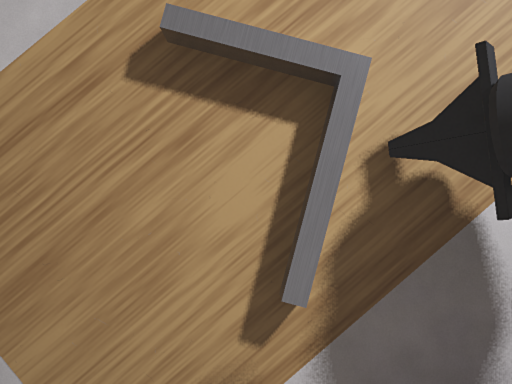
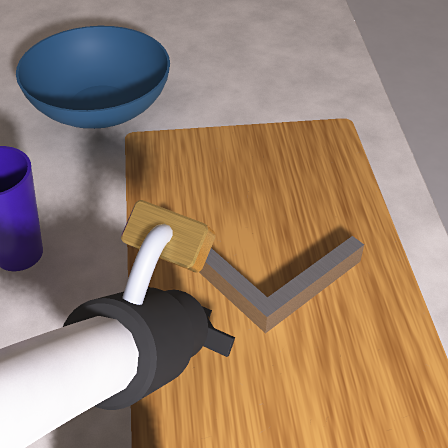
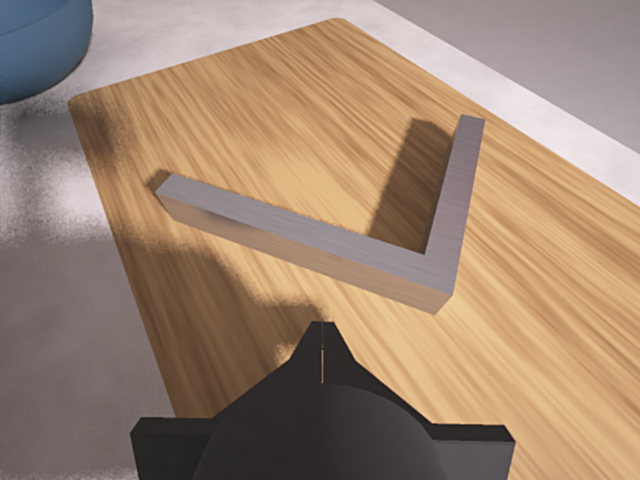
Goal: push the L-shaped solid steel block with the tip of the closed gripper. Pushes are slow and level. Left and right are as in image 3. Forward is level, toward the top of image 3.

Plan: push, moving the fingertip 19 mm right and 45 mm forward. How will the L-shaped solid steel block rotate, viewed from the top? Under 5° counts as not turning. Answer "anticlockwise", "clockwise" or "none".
none
